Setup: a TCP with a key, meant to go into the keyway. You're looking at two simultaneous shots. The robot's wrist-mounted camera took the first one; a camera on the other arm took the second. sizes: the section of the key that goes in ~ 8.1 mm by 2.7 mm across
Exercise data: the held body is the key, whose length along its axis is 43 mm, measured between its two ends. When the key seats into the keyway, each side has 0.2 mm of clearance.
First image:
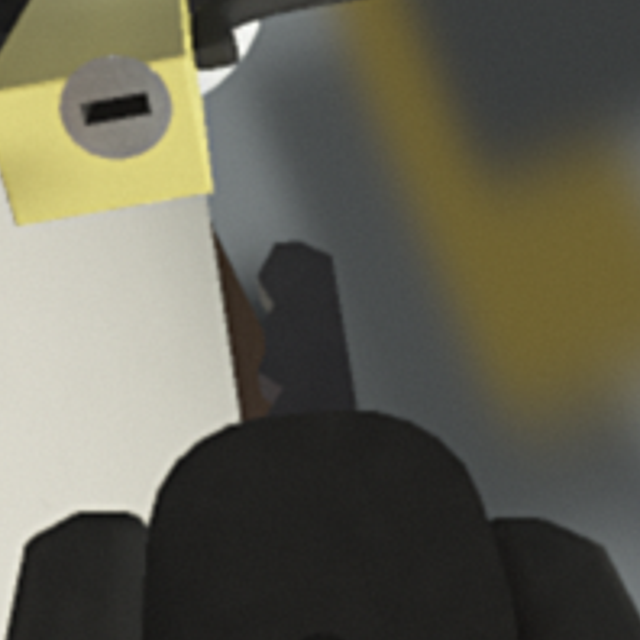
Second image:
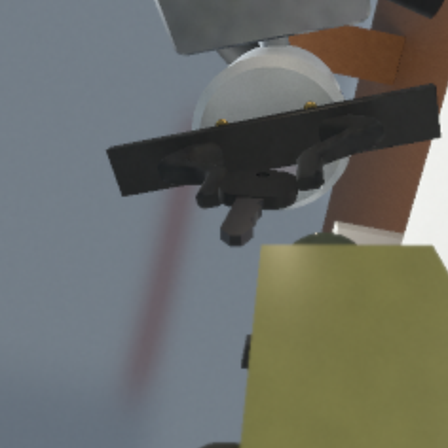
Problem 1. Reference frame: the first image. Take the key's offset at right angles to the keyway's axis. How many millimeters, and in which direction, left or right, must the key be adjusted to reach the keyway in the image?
17.8 mm, left
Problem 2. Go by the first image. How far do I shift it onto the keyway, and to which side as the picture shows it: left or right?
17.8 mm to the left
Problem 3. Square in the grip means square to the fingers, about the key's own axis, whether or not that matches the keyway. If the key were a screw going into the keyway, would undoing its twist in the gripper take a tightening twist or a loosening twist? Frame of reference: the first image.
It would take a tightening twist of 13 degrees.
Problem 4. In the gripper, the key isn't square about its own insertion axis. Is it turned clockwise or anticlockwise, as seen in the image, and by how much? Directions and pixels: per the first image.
anticlockwise, 13°
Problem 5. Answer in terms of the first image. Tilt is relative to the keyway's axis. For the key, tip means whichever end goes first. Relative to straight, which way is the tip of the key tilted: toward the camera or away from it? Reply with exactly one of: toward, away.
toward
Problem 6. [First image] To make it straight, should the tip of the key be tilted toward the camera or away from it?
The tip should be tilted 3° away from the camera.
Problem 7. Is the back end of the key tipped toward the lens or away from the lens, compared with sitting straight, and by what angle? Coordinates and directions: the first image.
Away from the lens, 3°
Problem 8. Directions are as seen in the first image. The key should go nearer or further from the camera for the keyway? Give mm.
Nearer, 6.5 mm.
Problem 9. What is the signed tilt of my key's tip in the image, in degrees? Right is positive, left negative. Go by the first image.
6°
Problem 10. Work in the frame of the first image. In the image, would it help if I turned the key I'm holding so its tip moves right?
No
